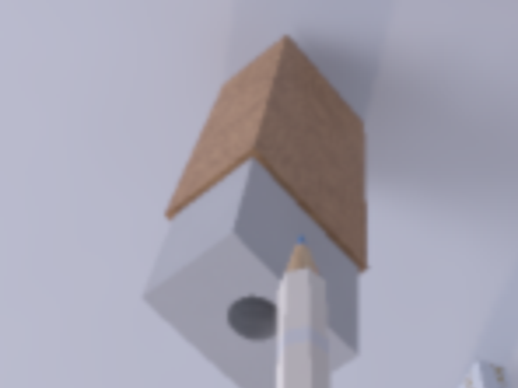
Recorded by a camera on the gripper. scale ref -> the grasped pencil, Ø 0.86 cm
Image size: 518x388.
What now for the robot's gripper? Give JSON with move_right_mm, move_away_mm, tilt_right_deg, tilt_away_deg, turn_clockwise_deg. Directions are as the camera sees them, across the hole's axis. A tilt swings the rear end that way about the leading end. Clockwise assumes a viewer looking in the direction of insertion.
{"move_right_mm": -7.0, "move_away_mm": 29.9, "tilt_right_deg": -4, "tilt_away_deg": -5, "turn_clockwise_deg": 0}
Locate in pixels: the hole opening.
[255, 318]
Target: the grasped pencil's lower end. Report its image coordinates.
[301, 237]
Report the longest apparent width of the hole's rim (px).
56 px
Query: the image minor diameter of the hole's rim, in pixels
44 px
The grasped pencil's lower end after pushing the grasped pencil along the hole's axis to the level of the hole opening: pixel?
[304, 210]
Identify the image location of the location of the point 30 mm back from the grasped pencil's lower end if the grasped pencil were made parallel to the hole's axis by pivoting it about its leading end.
[291, 327]
